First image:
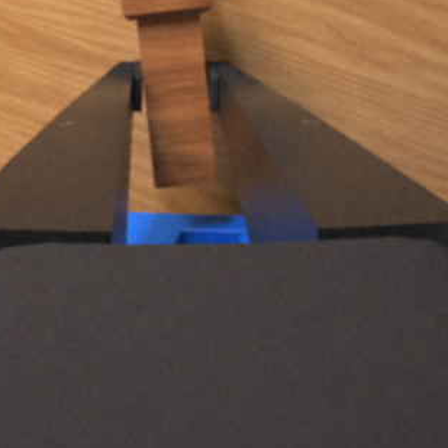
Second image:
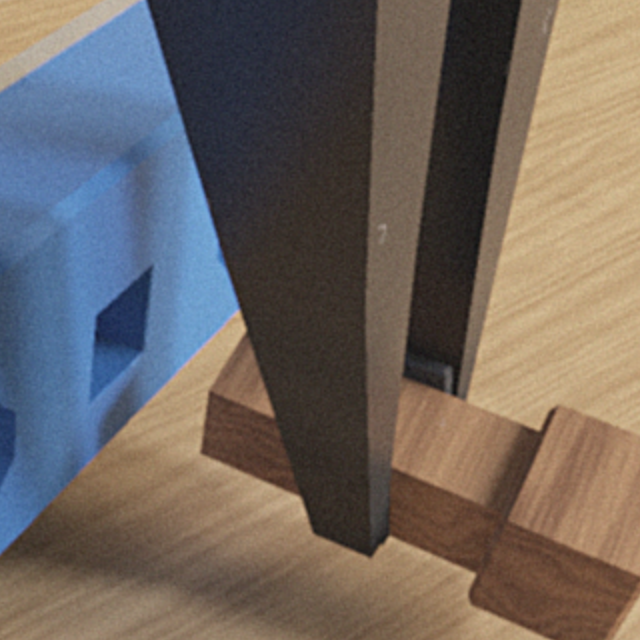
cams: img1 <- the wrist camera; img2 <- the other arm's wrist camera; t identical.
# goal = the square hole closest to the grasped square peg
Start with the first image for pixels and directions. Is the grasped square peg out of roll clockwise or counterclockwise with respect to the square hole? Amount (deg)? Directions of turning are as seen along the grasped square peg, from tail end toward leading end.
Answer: Counterclockwise, 14 degrees
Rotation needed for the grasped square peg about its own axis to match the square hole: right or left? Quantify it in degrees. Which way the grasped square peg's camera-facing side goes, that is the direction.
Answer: Left, 14 degrees
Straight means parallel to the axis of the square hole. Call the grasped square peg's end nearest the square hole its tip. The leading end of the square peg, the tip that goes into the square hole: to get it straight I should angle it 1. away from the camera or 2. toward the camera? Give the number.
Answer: 1
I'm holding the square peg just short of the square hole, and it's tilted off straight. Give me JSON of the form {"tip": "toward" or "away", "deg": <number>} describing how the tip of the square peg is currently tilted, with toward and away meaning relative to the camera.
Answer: {"tip": "toward", "deg": 5}
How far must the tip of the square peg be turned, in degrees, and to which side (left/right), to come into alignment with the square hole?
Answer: 3 degrees, left
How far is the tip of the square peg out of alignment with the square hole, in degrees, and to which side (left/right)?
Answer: 3 degrees, right
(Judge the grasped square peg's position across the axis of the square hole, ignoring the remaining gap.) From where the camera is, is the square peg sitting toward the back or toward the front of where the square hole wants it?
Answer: back
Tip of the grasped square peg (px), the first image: (184, 179)
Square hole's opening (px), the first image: (207, 242)
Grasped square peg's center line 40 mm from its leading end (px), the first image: (169, 33)
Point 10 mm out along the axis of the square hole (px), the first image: (206, 207)
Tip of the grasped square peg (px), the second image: (226, 386)
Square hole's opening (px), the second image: (121, 335)
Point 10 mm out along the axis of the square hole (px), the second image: (178, 358)
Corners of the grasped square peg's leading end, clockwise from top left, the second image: (253, 317), (243, 383), (199, 453), (208, 390)
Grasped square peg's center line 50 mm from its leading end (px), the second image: (544, 518)
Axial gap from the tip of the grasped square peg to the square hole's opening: 15.4 mm
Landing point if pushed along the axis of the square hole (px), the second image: (140, 352)
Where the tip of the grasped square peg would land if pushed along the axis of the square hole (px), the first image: (186, 231)
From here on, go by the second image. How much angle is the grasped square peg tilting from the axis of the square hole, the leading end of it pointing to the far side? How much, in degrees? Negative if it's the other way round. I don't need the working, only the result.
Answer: -6
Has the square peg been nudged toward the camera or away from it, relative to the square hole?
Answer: Away from it
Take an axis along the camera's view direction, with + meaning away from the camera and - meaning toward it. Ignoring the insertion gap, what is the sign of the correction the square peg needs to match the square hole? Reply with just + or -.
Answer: -
